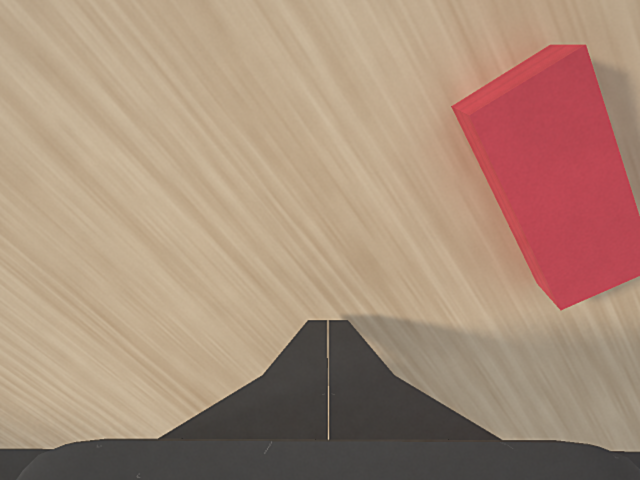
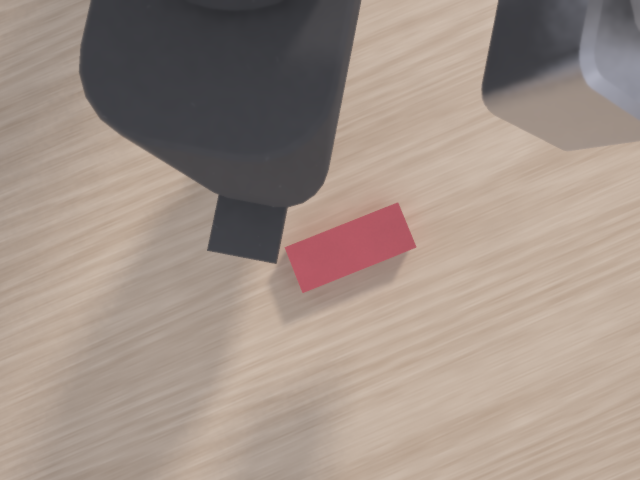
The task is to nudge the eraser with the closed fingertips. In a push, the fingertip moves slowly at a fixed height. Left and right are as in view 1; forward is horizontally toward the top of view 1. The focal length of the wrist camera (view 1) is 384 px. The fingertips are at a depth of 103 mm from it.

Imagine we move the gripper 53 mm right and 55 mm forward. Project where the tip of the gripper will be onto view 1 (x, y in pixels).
[593, 109]

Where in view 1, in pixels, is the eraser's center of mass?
[556, 189]

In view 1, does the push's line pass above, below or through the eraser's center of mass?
Above it

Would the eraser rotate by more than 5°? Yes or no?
Yes
